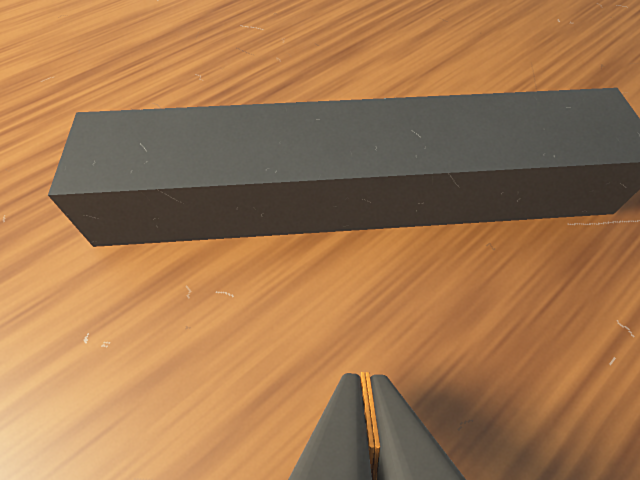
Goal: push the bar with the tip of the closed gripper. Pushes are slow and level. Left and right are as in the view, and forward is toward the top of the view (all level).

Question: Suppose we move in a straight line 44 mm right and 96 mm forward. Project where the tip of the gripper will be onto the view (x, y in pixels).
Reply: (474, 106)

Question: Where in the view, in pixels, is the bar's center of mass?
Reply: (359, 166)

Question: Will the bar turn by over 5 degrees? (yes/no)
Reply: yes

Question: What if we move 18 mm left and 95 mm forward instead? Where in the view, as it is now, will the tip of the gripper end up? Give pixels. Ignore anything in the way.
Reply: (296, 107)

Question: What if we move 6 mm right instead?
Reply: (389, 390)

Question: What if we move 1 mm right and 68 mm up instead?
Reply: (460, 207)
